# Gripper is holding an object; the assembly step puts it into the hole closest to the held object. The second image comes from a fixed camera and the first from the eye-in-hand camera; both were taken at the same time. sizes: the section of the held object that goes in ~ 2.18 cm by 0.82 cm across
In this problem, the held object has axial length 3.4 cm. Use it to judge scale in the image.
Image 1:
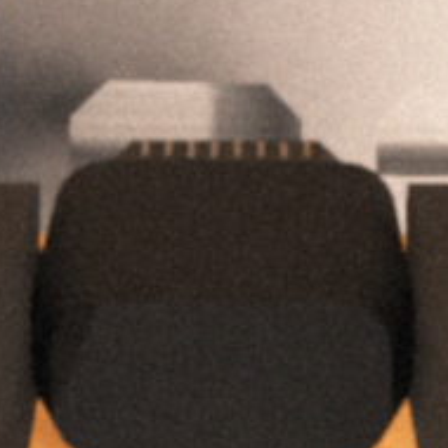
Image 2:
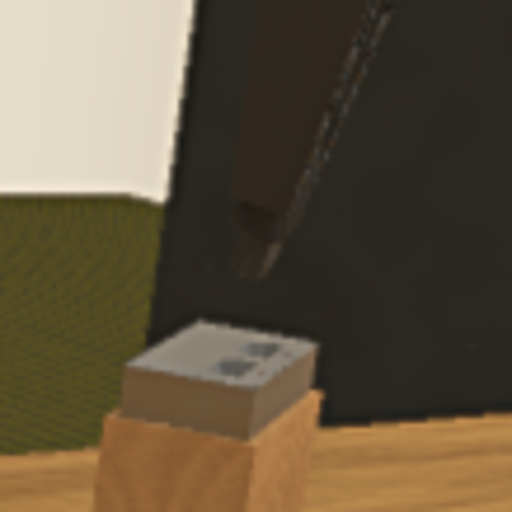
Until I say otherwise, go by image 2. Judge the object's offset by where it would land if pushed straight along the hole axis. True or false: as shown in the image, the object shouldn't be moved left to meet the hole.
False
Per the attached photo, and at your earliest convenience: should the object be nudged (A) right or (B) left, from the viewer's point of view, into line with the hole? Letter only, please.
B
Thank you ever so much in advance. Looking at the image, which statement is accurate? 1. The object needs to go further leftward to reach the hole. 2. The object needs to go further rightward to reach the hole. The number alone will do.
1
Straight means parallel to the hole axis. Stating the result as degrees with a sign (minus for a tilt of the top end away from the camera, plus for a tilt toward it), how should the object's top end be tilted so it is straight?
-11°
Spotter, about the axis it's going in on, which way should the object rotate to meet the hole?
Clockwise
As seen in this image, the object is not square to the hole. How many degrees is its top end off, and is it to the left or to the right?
10 degrees, to the right
